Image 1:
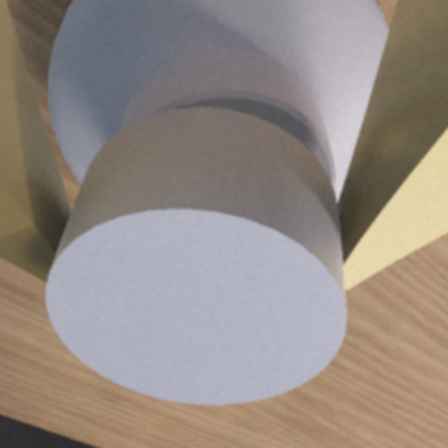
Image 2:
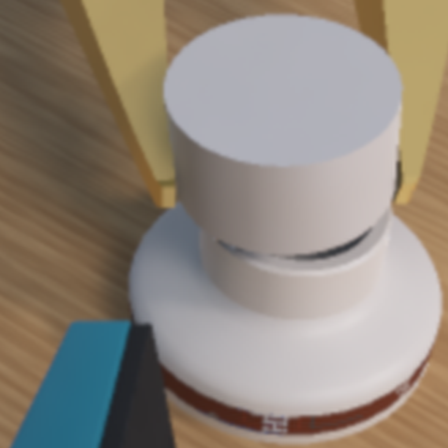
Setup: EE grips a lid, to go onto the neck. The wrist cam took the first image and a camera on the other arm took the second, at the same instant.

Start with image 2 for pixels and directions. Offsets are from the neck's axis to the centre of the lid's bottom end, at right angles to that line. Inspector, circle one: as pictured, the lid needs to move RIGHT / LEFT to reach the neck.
Right
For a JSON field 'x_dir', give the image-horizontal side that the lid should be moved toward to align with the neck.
right
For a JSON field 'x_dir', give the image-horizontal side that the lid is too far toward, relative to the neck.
left
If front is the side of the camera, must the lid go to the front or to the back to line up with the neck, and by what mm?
To the back, 0.8 mm.
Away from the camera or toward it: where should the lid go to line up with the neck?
Away from it
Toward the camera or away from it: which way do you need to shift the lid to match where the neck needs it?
Away
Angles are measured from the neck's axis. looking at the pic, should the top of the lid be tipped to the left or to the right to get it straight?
right
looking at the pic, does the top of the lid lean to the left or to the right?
left
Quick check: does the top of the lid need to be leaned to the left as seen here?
No.
